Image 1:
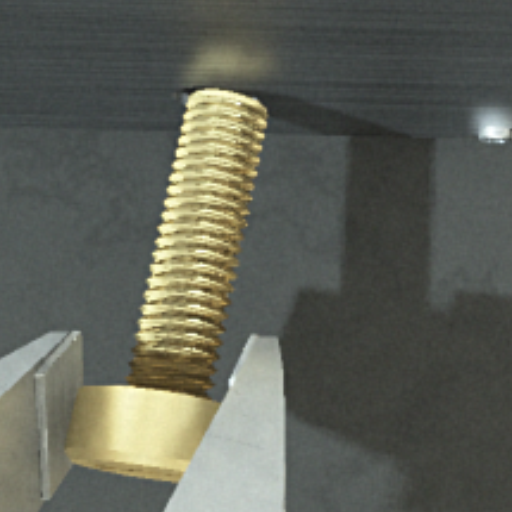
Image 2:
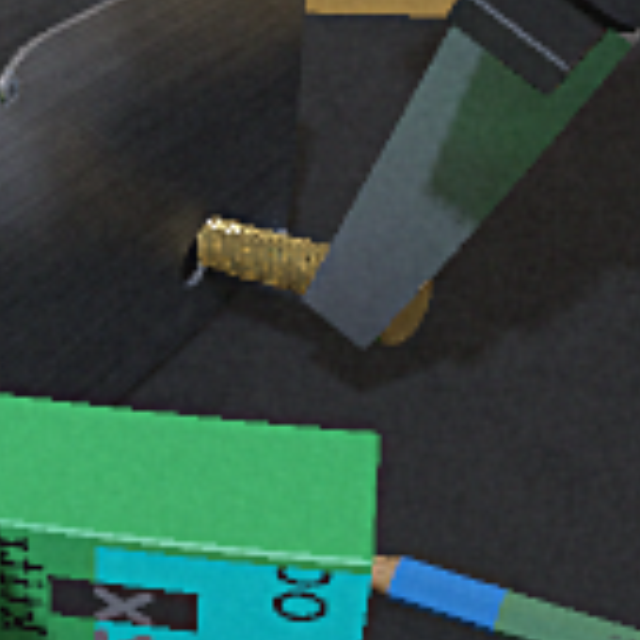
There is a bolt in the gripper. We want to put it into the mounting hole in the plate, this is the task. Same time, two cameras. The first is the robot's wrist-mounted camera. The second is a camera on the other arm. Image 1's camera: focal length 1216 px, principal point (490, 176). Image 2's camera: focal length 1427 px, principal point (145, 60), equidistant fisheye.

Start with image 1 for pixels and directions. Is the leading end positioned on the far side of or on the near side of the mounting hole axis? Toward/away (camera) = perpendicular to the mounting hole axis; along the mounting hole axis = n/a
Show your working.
Image 1: leading end at (228, 105), mounting hole at (215, 99)
Image 2: leading end at (211, 242), mounting hole at (195, 261)
Let g be the gap along the axis, d the offset away from image 1's camera, and s the offset to the right in image 1
s ≈ 2.0 mm
In image 1 it looks 0.8 mm out along the axis: 0.96 g + 0.27 d = 0.8
In image 2 it looks -5.5 mm across the axis (down is positive): 0.91 d - 0.42 s = -5.5
Solving: g = 2.3 mm, d = -5.1 mm
Final answer: near side
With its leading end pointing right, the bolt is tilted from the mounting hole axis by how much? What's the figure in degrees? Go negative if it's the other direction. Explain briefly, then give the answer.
Leading end at (228, 105)
50 mm back along its center line: (155, 451)
If it were straight, that would be at (205, 457)
The difference has a component of 49.5 px left
At about 7.67 px/mm, that's 49.5 / 7.67 = 6.5 mm
Its tail end leans asin(6.5 / 50) = 7° that way, so its leading end points right
Final answer: 7
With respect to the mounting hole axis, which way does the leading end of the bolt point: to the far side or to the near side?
far side
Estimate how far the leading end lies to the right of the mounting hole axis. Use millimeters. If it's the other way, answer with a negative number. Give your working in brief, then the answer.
Leading end at (228, 105), mounting hole at (215, 99)
Gap along the axis ≈ 2.2 mm
Pushed straight in, it lands at (229, 90)
Its miss has a component of 13.6 px right
Scale that way ≈ 6.92 px/mm
Offset = 13.6 / 6.92 = 2.0 mm
Final answer: 2.0
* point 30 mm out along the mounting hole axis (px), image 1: (201, 298)
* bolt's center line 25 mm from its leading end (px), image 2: (300, 266)
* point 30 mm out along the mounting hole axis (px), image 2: (309, 300)
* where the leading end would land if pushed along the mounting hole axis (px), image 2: (202, 239)
